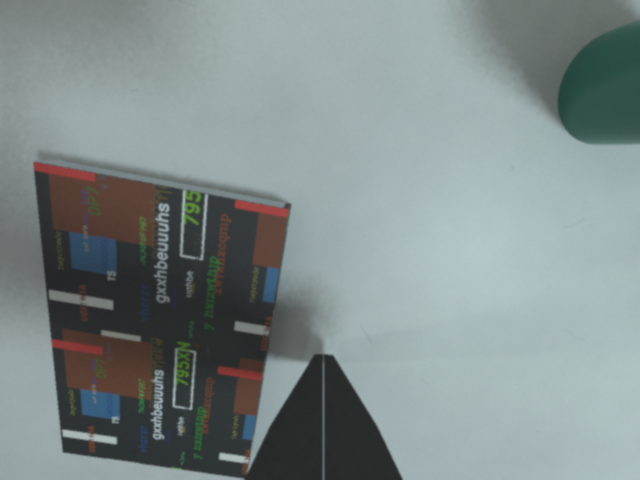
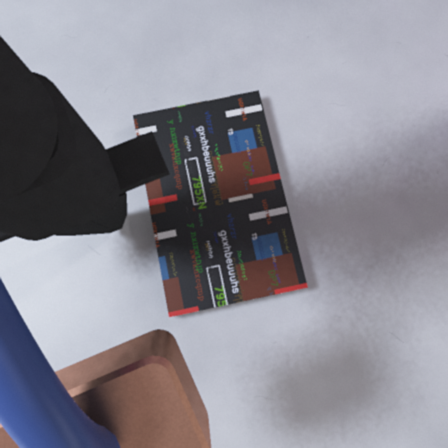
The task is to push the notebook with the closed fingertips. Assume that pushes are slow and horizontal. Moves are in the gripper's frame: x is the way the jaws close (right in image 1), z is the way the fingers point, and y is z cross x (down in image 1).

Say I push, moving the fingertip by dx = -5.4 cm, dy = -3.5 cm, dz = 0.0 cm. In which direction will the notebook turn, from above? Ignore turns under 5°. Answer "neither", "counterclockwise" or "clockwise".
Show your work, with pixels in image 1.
The push goes from (323, 363) to (189, 291).
In image 1, it goes mostly left.
The center of mass is at (165, 340).
The push's line passes above the center of mass.
Pushing left, above the center of mass, turns it counterclockwise.
Answer: counterclockwise

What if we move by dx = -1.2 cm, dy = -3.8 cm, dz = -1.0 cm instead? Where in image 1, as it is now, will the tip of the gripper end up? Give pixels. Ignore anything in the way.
(290, 296)
